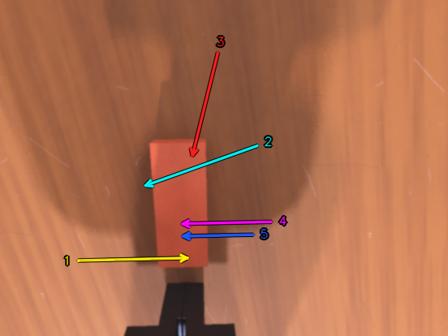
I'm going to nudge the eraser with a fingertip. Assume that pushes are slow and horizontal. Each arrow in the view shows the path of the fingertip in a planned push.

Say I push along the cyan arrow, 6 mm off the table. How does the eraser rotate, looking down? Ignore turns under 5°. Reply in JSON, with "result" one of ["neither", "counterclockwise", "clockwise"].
{"result": "counterclockwise"}
